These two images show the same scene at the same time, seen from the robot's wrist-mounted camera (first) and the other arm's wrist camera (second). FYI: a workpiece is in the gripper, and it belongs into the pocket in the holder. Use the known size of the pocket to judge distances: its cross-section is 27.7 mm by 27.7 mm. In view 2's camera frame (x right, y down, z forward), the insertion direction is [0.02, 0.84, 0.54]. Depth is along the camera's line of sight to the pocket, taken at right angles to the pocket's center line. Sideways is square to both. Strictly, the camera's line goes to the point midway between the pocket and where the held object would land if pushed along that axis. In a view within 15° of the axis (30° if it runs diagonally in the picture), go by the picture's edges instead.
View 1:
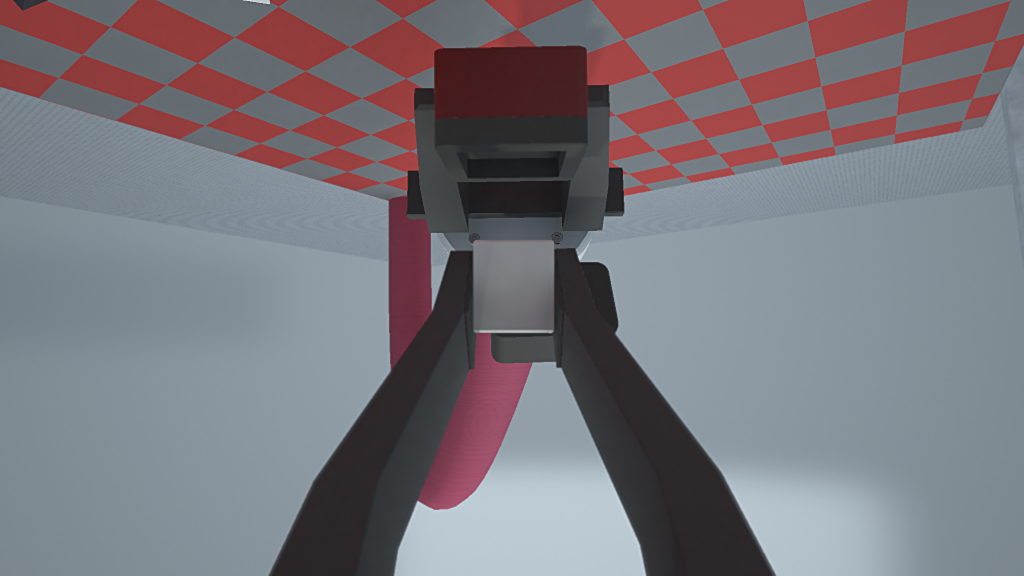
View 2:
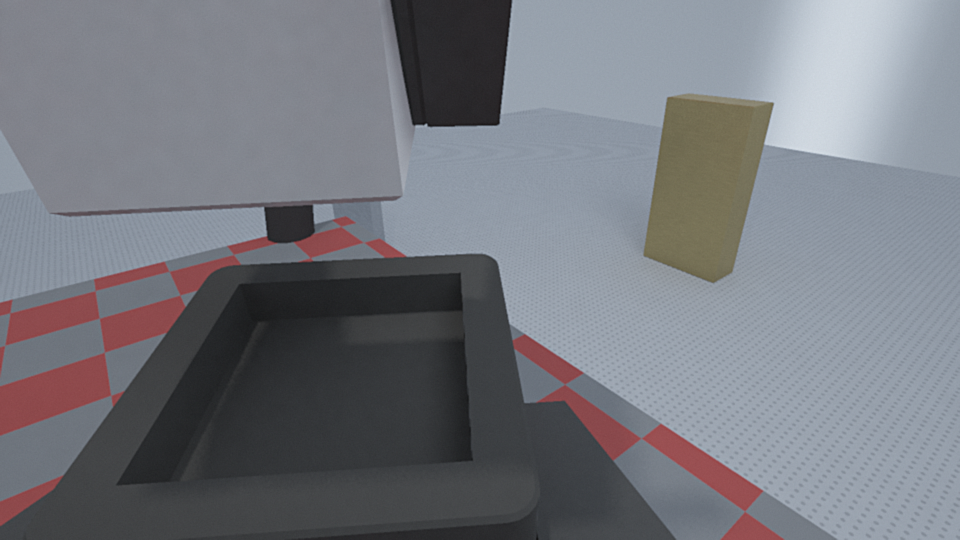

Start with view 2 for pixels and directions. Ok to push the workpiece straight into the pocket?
Yes. It's lined up and straight, so push it straight in.
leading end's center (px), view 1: (513, 243)
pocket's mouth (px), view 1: (512, 166)
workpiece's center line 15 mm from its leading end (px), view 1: (513, 297)
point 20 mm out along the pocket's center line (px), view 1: (513, 238)
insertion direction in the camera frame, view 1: [-0.01, -1.00, 0.02]
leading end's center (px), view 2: (280, 152)
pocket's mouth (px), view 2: (330, 353)
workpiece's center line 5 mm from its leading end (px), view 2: (262, 84)
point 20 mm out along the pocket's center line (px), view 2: (285, 166)
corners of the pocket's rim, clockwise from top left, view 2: (239, 283), (460, 272), (472, 460), (115, 485)
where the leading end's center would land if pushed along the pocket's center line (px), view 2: (330, 357)
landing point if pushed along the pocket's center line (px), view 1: (512, 166)
